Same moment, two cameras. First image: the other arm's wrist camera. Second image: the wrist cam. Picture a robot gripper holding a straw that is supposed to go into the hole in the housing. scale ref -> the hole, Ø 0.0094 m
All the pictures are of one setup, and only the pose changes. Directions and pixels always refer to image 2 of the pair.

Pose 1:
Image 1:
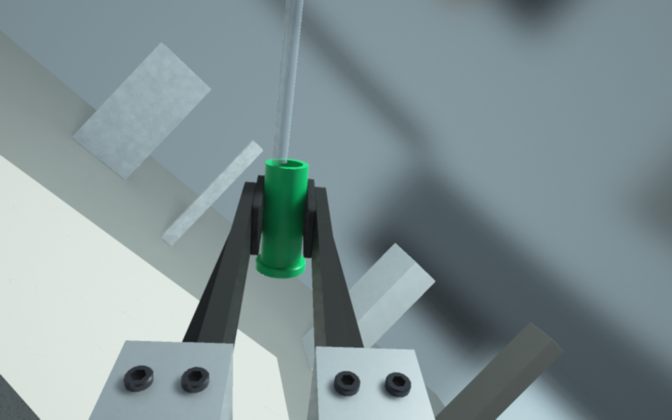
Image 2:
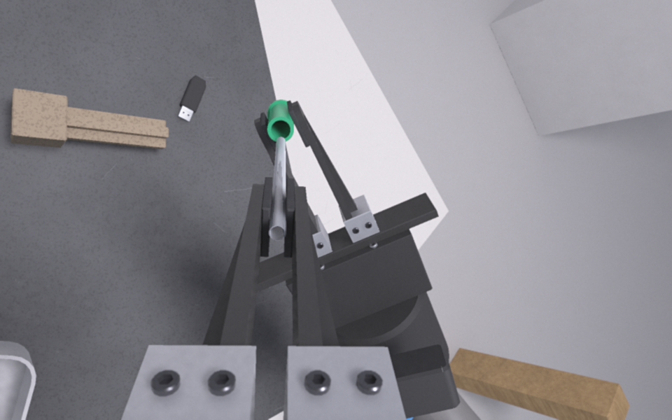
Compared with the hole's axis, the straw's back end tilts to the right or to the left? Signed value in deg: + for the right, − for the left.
0.1
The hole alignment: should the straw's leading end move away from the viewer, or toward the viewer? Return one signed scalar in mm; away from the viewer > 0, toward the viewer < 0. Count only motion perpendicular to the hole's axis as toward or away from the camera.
-5
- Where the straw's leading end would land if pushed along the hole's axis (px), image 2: [280, 140]
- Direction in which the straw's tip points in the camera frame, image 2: [-0.11, -0.35, 0.93]

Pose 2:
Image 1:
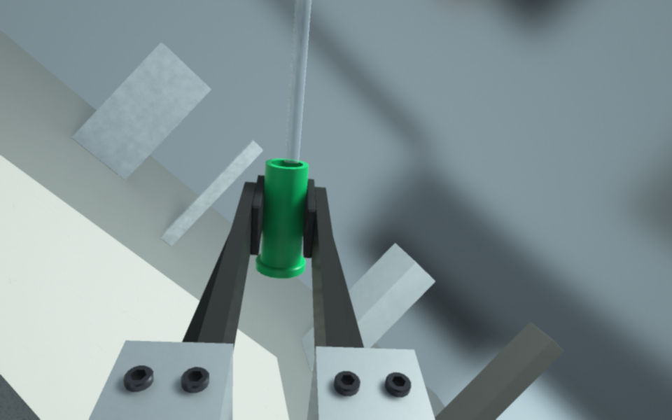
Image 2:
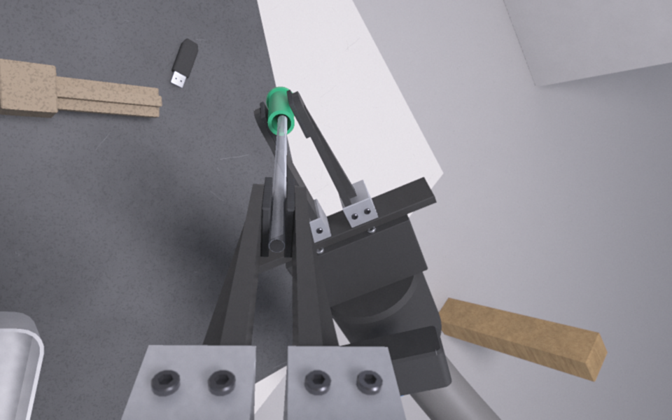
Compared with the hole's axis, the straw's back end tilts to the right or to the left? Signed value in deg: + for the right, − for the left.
-1.2
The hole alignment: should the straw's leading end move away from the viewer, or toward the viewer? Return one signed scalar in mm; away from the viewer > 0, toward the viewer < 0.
2
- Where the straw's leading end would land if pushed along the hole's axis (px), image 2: [282, 119]
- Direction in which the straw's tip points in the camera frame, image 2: [-0.09, -0.47, 0.88]

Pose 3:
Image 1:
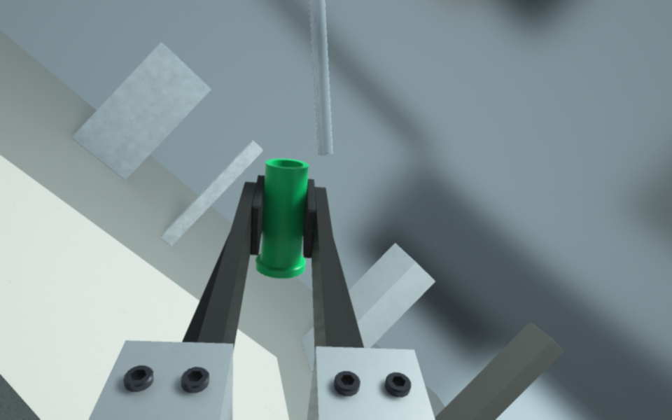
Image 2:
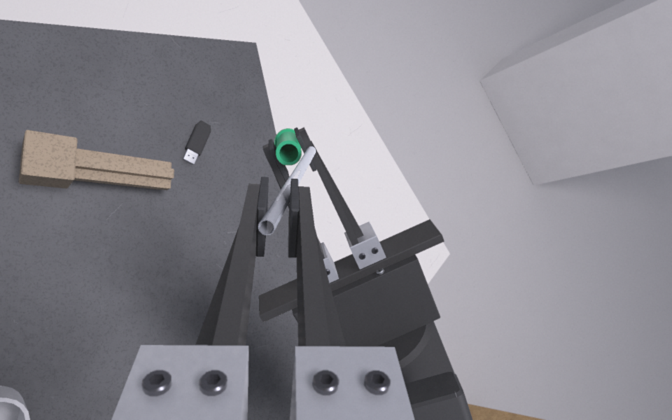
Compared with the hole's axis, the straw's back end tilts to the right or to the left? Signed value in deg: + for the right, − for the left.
-9.1
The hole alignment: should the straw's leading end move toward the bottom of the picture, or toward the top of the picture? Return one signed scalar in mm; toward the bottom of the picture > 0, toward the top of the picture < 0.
2
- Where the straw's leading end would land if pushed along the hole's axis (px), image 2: [310, 149]
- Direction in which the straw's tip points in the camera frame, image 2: [0.05, -0.30, 0.95]
